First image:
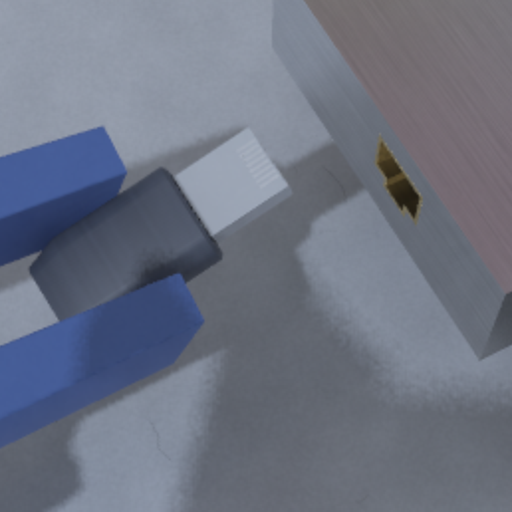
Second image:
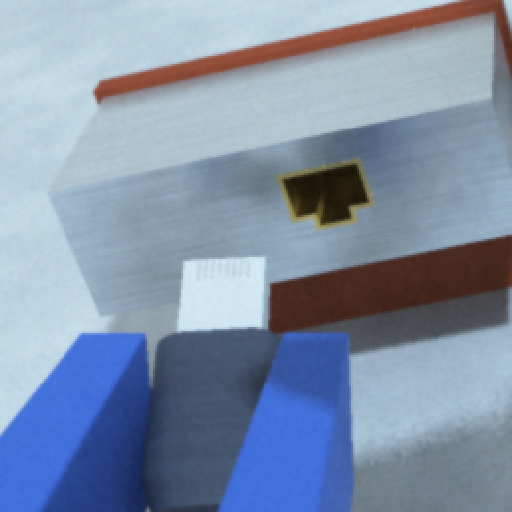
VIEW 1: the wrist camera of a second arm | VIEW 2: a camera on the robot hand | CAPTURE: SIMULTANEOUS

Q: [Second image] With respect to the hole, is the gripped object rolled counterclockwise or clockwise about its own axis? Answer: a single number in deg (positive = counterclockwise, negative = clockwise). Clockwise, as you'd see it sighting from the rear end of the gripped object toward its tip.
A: -13

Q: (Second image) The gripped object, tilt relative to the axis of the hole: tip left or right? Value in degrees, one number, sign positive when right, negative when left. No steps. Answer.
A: -10

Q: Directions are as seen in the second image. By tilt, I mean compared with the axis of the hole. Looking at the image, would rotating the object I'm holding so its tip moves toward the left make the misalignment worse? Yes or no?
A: Yes

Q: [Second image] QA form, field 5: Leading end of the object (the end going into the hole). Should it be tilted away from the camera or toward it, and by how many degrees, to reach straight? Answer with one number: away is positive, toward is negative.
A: 14°

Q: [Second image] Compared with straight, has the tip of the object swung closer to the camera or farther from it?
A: closer

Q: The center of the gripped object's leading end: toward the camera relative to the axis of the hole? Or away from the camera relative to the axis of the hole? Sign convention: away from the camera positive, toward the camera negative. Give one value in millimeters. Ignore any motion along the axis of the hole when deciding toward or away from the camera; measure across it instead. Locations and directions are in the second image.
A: 9.0

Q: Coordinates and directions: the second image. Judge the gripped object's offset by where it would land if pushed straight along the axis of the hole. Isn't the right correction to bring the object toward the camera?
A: Yes
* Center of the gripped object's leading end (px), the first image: (271, 160)
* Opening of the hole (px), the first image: (398, 180)
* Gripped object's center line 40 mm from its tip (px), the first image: (66, 296)
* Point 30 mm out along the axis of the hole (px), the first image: (230, 256)
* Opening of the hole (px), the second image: (325, 190)
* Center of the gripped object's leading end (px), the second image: (227, 272)
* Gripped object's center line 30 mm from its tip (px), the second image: (215, 443)
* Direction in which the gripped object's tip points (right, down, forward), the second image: [-0.08, -0.70, 0.71]
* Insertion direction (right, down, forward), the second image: [0.00, -0.47, 0.88]
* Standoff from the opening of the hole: 15.3 mm
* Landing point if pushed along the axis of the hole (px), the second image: (244, 220)
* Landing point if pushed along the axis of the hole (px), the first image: (353, 124)
